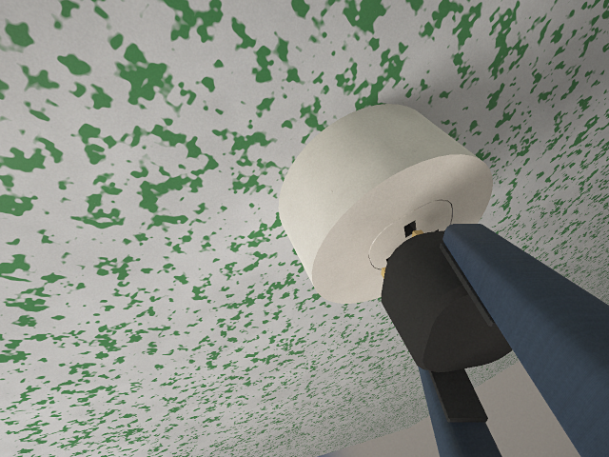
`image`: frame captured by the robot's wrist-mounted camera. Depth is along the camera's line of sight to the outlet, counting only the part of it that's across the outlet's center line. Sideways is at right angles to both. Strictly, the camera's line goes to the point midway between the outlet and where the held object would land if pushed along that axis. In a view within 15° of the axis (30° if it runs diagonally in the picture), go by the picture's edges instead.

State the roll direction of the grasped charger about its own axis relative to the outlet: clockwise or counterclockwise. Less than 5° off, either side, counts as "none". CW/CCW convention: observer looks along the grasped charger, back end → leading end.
Clockwise

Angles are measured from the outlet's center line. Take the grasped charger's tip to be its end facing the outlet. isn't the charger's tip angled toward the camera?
no

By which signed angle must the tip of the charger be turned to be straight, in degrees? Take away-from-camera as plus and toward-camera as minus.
-19°

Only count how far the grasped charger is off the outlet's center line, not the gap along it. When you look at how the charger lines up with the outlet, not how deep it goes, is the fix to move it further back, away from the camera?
Yes

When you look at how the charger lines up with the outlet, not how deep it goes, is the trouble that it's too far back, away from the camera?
No

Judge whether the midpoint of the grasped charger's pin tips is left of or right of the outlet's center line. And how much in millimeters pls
Left, 3.7 mm

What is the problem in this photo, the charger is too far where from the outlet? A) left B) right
A
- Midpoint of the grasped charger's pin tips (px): (411, 250)
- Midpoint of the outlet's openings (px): (411, 237)
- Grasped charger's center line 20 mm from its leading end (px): (434, 277)
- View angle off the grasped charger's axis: 46°
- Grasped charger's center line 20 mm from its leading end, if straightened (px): (439, 284)
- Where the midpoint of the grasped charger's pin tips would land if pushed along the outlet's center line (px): (403, 239)
